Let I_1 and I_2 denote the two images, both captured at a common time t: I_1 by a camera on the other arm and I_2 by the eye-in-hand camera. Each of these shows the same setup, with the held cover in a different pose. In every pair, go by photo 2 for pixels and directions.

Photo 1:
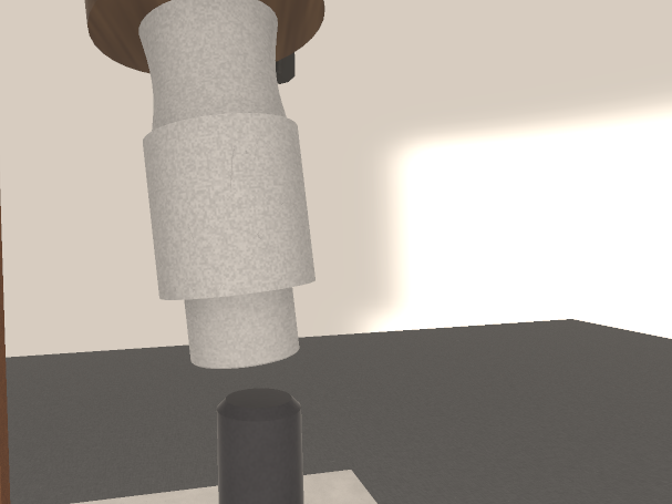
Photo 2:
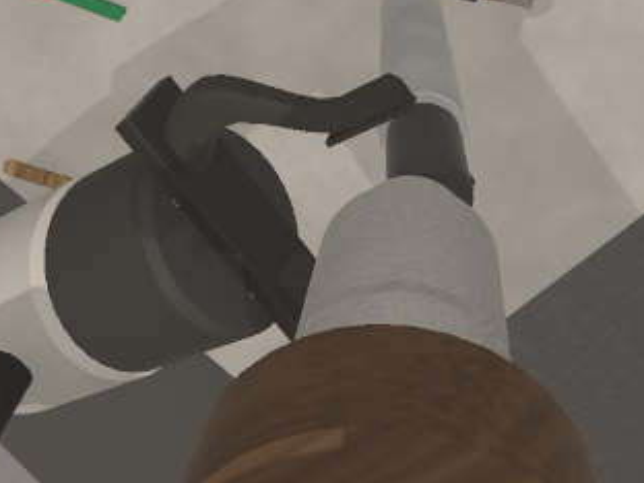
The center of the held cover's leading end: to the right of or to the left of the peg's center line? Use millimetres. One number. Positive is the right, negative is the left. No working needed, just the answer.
-4
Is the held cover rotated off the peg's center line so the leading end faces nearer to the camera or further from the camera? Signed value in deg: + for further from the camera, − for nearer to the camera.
+3.9

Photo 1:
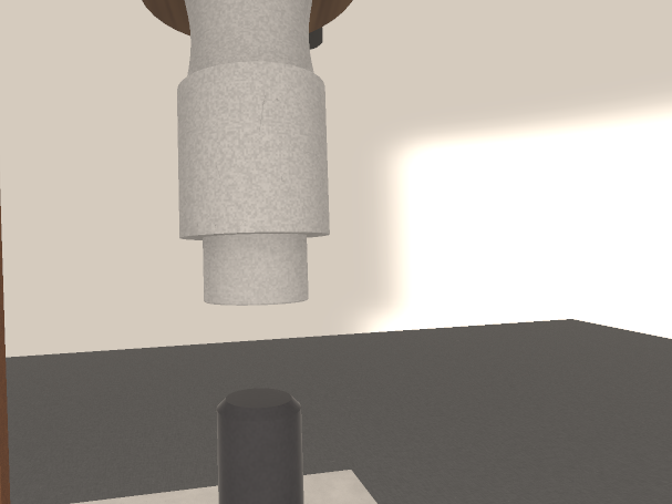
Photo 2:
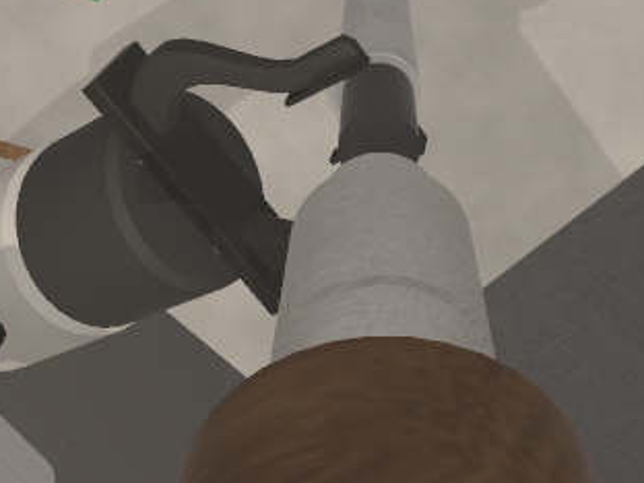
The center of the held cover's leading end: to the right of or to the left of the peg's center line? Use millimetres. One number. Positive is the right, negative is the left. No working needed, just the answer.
0
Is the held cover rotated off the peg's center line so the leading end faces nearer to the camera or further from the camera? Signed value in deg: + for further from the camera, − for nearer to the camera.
0.0

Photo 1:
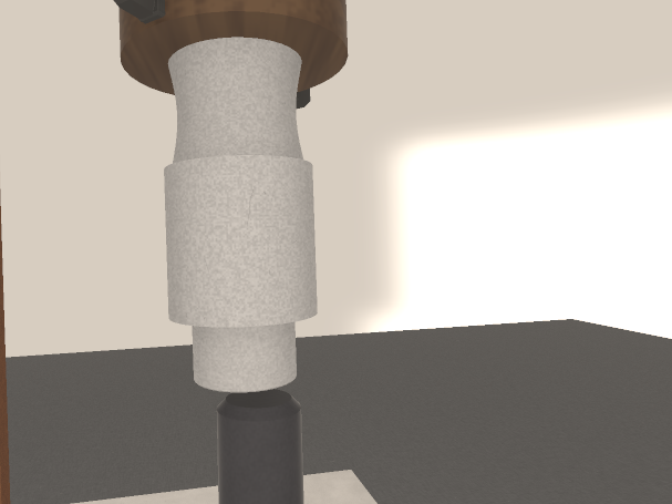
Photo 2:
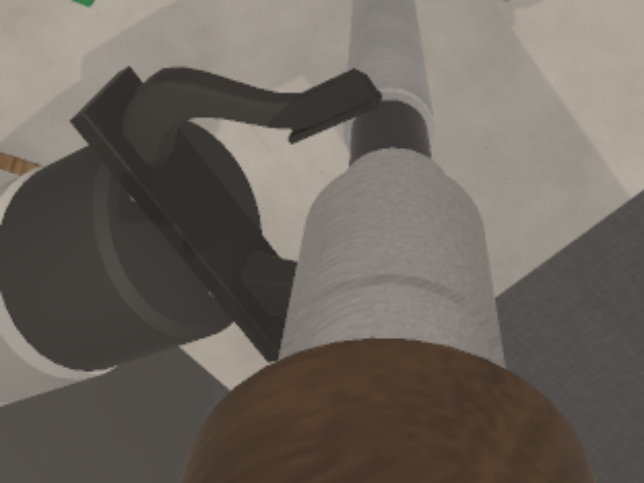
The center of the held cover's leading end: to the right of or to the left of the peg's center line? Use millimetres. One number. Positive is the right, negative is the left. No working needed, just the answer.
+1
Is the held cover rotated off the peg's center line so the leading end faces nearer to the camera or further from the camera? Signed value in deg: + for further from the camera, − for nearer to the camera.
-0.8

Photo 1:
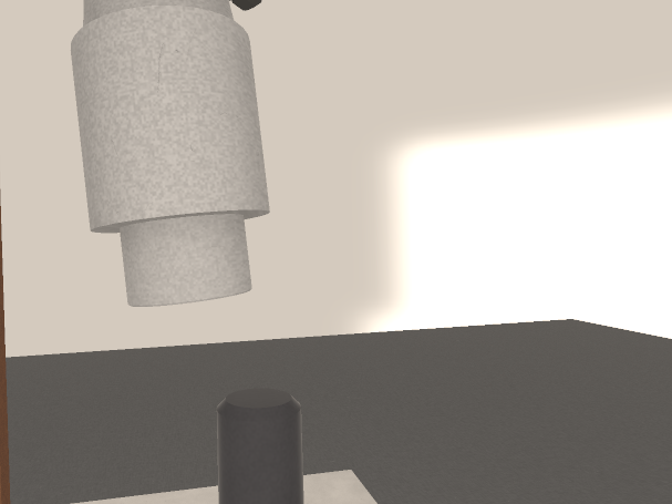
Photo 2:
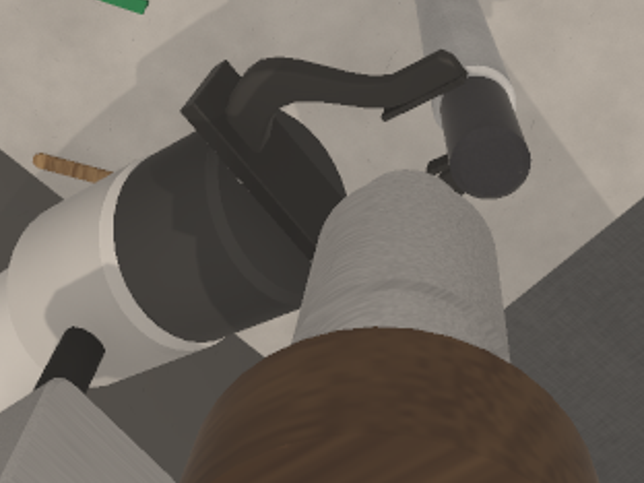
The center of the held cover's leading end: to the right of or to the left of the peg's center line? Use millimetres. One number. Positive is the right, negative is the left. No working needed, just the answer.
-19
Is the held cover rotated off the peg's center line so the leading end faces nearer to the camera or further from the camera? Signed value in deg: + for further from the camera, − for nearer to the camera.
+4.1
